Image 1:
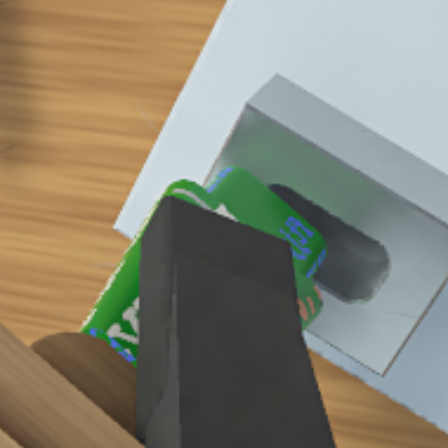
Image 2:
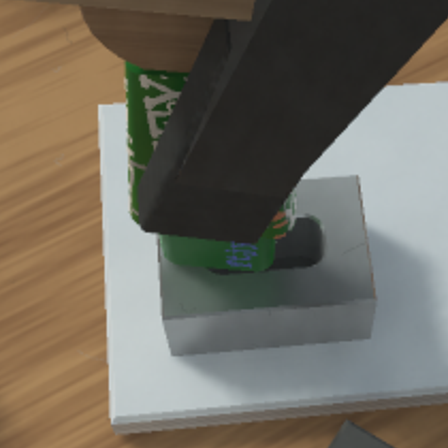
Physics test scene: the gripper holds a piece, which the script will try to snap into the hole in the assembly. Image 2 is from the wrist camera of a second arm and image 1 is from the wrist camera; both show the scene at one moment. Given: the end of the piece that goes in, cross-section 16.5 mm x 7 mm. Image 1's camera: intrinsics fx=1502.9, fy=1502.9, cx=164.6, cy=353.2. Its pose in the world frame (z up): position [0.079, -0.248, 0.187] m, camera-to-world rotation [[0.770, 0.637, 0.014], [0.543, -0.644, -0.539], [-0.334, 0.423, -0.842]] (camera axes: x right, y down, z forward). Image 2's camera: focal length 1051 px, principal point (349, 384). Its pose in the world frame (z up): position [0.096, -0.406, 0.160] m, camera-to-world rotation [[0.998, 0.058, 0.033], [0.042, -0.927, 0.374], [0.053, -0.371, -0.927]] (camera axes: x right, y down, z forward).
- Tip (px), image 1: (267, 219)
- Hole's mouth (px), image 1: (315, 244)
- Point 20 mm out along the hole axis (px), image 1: (270, 310)
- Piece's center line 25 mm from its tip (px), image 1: (200, 304)
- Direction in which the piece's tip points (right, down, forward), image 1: [0.35, -0.44, 0.83]
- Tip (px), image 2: (219, 248)
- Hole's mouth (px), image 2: (263, 243)
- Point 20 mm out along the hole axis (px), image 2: (260, 169)
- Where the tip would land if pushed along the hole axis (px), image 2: (220, 249)
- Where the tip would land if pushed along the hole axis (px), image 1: (268, 219)
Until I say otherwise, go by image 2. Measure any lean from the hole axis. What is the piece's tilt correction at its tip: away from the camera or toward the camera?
The tip needs 2° toward the camera.
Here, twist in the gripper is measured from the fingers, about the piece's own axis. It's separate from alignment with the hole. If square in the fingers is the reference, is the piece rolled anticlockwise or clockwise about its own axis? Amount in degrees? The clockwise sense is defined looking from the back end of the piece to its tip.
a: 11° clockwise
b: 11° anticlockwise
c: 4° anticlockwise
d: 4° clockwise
a
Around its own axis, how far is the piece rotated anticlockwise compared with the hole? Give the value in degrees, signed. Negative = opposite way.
-11
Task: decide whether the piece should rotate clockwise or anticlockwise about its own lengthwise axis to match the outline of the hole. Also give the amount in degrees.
11° anticlockwise
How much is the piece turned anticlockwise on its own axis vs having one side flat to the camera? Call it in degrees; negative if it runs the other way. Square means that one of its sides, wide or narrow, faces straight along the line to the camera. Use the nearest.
-14
